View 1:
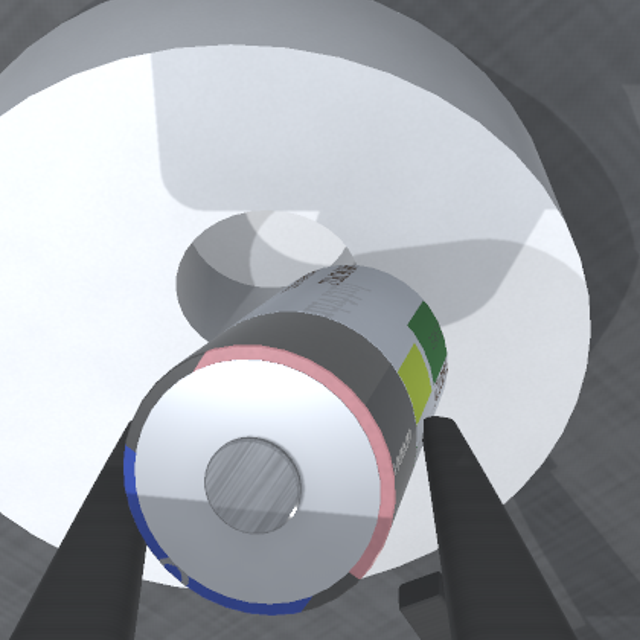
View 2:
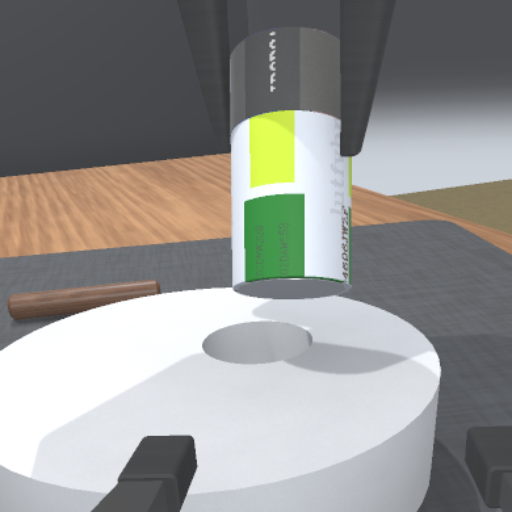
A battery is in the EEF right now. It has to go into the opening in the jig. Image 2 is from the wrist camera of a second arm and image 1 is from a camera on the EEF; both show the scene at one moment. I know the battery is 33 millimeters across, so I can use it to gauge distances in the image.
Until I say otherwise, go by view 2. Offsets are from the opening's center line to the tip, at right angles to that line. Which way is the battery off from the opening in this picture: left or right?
right
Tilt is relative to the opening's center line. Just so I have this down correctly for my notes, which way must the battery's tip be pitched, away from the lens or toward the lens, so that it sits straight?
Away
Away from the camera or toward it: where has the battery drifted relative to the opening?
Toward it
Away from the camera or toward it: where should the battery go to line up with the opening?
Away from it
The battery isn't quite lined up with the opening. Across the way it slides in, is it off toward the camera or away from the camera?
toward
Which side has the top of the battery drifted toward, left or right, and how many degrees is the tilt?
Right, 2°
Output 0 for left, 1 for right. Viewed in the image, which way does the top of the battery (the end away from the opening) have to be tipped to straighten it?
0
